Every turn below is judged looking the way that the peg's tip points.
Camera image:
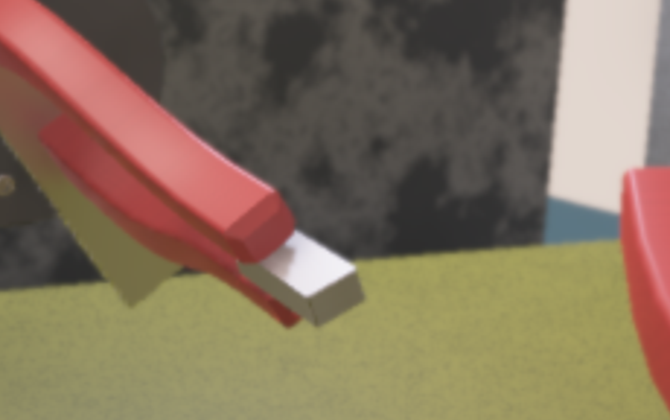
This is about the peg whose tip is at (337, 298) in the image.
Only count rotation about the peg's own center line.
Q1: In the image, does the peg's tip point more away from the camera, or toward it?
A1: toward

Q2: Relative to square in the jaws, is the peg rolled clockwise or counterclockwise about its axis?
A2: counterclockwise
